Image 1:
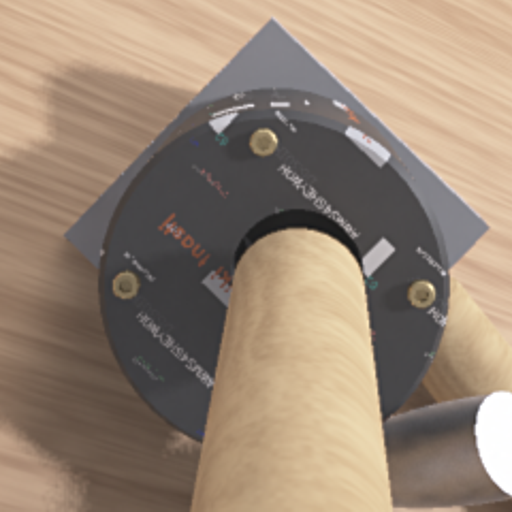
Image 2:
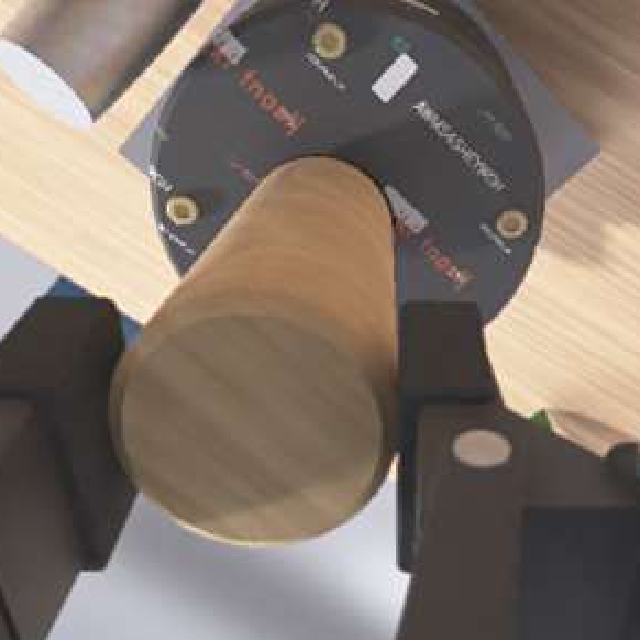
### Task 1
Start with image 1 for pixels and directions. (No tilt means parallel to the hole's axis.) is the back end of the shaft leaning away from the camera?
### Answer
yes
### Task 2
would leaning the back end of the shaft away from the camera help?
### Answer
no
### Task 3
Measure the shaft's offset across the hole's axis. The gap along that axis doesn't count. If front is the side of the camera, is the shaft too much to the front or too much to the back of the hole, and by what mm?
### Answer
Too much to the back, 1.1 mm.
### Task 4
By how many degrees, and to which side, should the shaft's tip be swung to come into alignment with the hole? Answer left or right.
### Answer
2 degrees, left
